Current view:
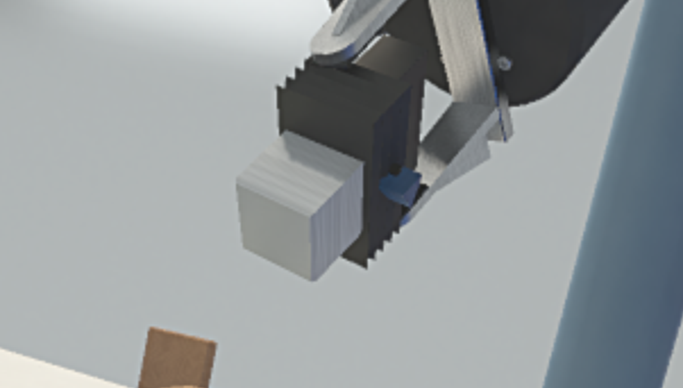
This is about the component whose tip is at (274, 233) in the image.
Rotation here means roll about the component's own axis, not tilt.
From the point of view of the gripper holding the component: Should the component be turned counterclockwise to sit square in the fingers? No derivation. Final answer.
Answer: no
